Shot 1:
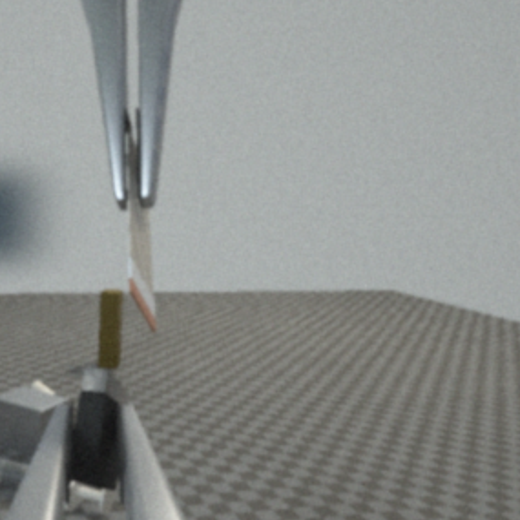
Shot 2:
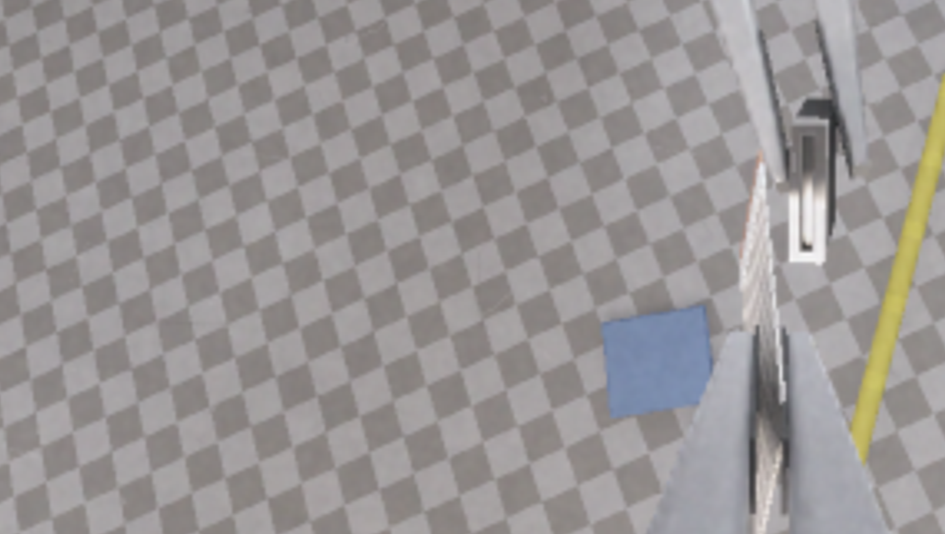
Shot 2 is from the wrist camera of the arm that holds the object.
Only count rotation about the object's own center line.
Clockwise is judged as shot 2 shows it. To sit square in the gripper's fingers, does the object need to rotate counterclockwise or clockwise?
Counterclockwise
